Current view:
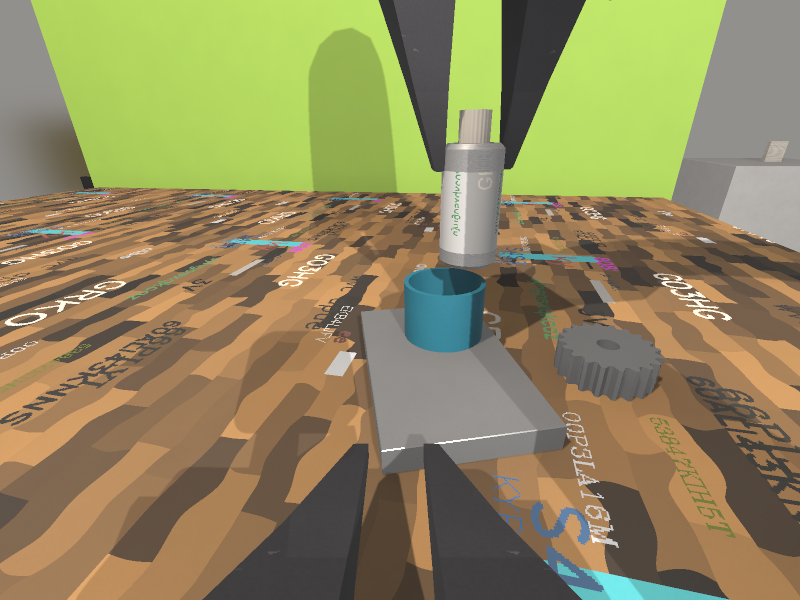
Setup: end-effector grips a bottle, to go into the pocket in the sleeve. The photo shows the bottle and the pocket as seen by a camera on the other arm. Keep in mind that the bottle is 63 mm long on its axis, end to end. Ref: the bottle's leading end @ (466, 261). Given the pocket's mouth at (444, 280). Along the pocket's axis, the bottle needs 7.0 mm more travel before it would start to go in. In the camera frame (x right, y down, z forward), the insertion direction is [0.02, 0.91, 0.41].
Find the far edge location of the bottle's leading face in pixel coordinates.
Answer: (466, 254)
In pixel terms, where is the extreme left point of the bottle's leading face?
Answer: (443, 261)
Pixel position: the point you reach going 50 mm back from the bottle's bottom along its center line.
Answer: (473, 145)
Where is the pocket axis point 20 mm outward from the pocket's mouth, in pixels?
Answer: (446, 238)
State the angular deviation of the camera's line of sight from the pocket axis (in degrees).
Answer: 69°
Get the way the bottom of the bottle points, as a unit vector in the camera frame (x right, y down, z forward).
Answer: [0.02, 0.91, 0.41]
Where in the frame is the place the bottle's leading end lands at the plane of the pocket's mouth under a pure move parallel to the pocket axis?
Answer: (465, 275)
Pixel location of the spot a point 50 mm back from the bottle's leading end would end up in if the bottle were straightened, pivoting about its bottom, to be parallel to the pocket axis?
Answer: (473, 145)
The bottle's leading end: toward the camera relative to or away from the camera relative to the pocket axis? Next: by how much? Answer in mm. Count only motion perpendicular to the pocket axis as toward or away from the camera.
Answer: away, 7.7 mm
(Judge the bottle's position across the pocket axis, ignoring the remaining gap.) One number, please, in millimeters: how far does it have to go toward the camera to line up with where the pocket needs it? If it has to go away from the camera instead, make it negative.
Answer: +7.7 mm
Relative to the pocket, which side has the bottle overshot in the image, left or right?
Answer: Right
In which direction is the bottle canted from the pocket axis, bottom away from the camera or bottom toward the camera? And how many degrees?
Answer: 0°
